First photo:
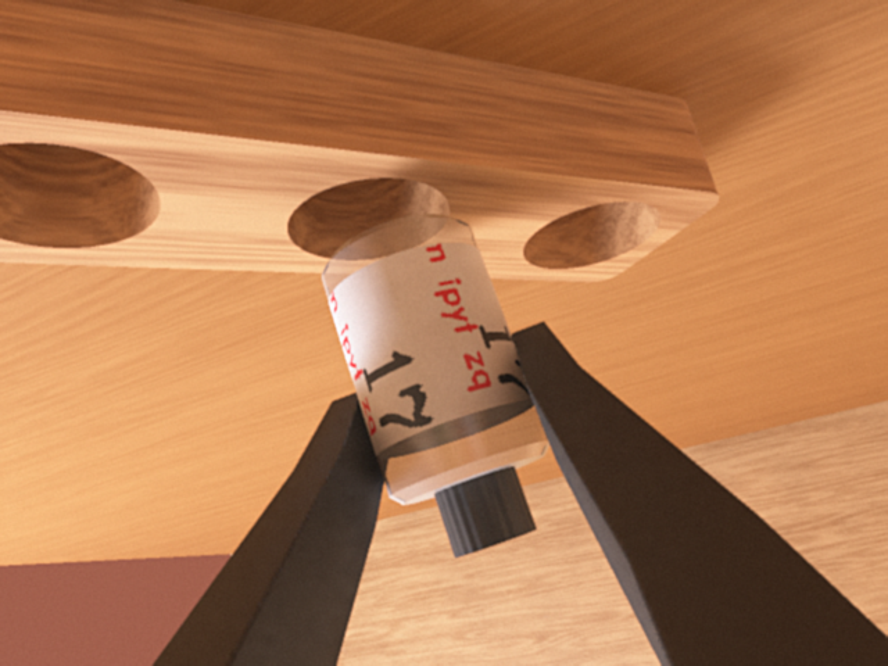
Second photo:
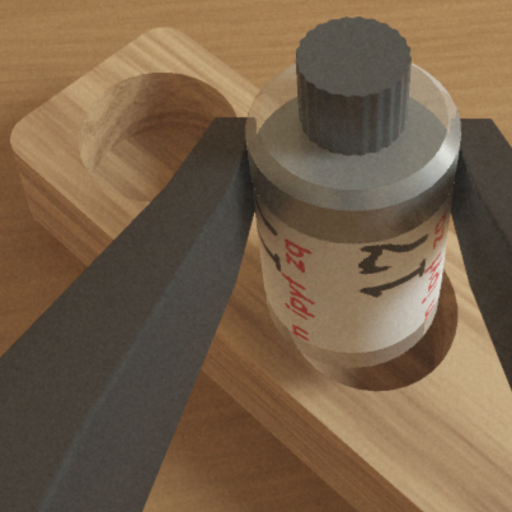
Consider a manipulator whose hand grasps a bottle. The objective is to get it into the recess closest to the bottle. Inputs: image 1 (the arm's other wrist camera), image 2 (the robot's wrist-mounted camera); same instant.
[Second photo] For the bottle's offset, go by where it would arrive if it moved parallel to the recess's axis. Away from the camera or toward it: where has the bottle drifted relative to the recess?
Toward it
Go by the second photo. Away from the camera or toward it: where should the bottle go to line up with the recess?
Away from it
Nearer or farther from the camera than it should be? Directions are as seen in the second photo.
nearer
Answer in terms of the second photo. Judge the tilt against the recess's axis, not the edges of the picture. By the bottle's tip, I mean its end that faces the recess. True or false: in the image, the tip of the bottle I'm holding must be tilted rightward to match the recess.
False
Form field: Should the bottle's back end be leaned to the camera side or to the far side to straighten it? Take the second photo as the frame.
The back end should be leaned 3° to the camera side.
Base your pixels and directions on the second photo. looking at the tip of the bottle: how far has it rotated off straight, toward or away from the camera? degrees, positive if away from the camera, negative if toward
-3°
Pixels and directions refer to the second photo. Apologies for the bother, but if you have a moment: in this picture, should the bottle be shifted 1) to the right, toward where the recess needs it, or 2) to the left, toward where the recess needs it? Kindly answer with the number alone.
1
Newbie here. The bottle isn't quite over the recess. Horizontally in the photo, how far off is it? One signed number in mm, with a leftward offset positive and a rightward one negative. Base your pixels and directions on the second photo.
+4 mm
